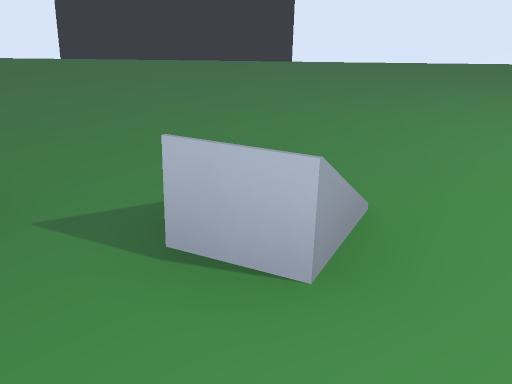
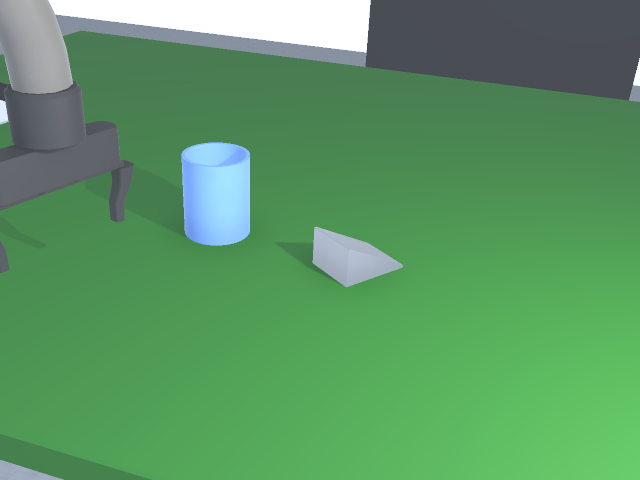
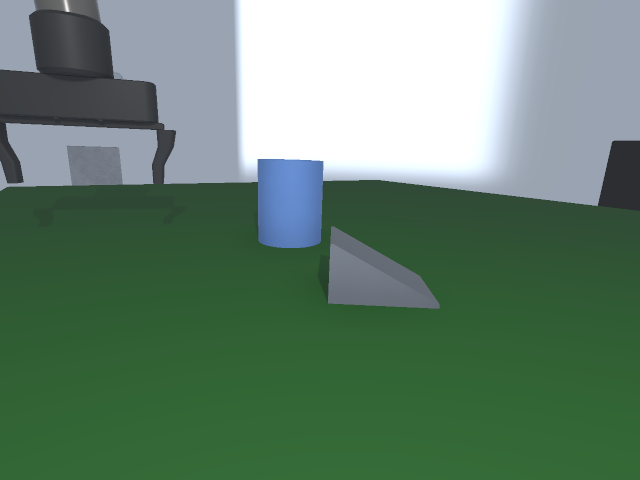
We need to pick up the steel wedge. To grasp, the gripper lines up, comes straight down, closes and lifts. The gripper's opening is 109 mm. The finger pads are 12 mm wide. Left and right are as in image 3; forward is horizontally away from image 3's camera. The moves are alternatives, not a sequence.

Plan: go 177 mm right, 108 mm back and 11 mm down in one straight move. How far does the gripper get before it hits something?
All the way

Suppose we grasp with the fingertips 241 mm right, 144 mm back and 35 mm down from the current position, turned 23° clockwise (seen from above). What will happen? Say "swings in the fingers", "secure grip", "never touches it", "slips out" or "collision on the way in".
never touches it

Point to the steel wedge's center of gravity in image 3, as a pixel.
[365, 271]

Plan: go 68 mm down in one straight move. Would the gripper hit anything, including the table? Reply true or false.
true
